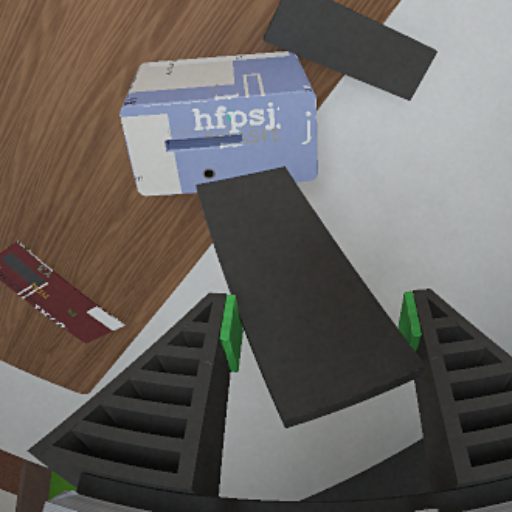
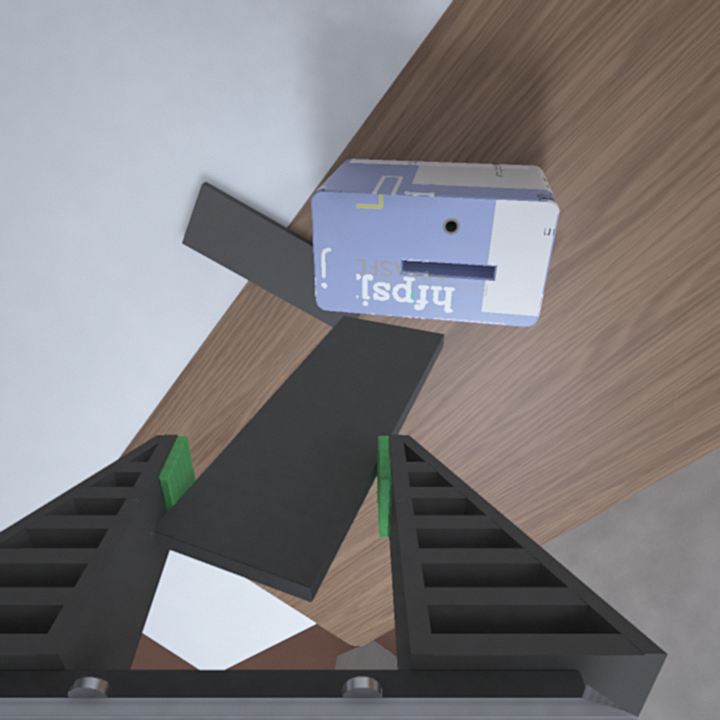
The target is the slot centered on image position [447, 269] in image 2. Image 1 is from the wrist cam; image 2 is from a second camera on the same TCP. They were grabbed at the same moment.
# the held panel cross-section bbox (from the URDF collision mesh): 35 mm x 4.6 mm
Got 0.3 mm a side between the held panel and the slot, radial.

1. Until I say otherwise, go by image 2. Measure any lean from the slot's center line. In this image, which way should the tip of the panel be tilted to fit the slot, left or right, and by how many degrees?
Left, 11 degrees

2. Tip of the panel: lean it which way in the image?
Left

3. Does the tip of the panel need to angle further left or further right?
Further left

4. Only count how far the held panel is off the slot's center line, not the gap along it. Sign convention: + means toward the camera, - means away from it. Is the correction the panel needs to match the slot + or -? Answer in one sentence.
The correction is +.

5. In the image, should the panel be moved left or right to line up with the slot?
Right

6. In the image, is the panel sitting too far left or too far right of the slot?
Left

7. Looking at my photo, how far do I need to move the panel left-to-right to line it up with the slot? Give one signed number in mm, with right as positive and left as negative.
+14.9 mm

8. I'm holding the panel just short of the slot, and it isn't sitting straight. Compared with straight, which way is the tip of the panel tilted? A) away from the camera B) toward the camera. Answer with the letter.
B

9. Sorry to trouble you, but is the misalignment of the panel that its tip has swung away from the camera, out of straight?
No
